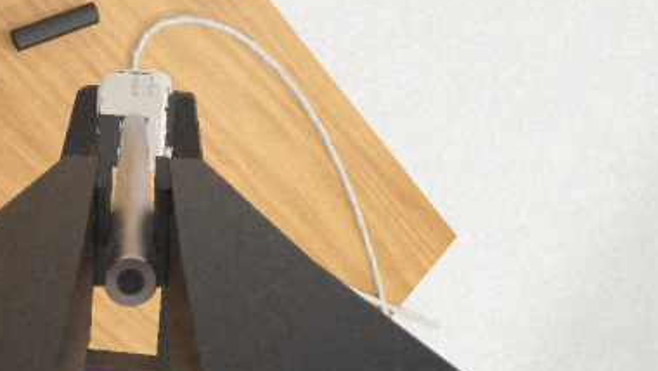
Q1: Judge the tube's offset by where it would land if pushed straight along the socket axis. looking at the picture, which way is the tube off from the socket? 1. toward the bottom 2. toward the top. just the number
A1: 2
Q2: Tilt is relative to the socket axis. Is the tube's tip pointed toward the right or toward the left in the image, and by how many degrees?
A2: Toward the left, 6.0°
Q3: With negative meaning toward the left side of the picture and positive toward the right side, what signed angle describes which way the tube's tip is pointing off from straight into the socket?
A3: -6.0°
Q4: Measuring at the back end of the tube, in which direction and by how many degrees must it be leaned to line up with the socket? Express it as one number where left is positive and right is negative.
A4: +6.0°
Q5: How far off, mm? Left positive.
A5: -3.4 mm
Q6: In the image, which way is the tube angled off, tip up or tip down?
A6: Tip up
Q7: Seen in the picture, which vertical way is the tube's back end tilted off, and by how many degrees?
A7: Down, 2.1°
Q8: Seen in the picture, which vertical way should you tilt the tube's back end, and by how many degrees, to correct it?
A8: Up, 2.1°
